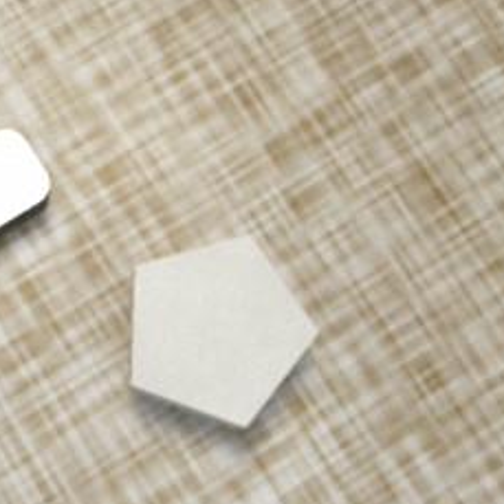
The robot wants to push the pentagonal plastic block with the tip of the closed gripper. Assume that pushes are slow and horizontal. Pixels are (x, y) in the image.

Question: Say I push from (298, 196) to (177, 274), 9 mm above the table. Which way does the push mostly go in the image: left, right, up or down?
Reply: left

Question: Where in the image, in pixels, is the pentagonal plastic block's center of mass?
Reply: (211, 332)

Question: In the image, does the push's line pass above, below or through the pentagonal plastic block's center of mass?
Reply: Above it

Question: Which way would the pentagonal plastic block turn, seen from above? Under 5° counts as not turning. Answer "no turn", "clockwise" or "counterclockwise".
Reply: counterclockwise
